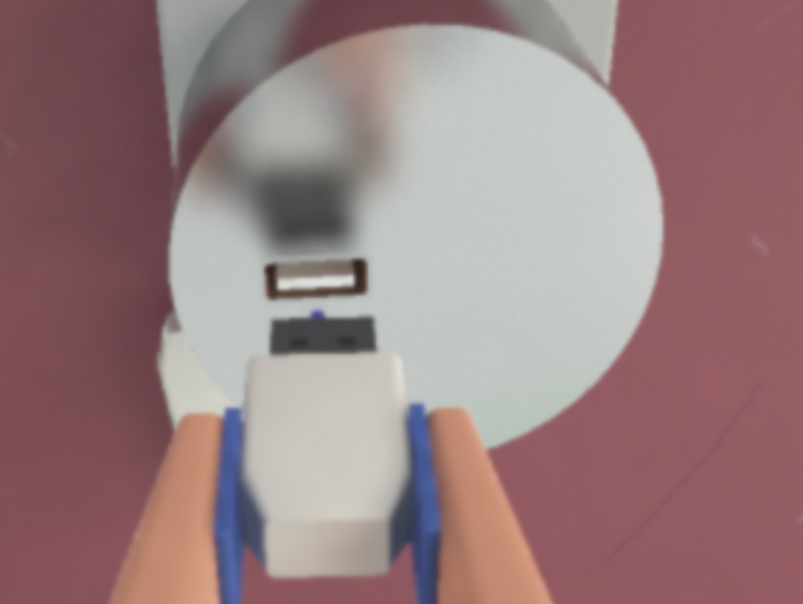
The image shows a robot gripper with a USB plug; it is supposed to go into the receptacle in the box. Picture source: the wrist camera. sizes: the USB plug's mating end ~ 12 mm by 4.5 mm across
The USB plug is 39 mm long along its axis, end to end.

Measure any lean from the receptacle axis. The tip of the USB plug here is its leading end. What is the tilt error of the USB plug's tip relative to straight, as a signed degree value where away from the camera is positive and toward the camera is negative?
+2°
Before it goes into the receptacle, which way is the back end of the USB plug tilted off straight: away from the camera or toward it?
The back end is tilted 2° toward the camera.
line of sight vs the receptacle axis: 30°
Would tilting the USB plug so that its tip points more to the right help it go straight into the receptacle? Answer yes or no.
no
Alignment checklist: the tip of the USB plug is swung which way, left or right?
right
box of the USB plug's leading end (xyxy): [270, 315, 374, 350]
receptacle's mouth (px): (316, 279)
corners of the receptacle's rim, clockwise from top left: (264, 263), (367, 258), (367, 294), (266, 300)
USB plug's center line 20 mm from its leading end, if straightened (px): (335, 435)
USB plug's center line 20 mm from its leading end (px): (325, 432)
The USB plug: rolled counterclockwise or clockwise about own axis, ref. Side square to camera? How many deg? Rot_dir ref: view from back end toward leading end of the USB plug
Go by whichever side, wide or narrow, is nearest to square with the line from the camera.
0°
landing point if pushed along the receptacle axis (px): (316, 280)
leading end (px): (322, 333)
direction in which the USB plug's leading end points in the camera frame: [-0.02, -0.57, 0.82]
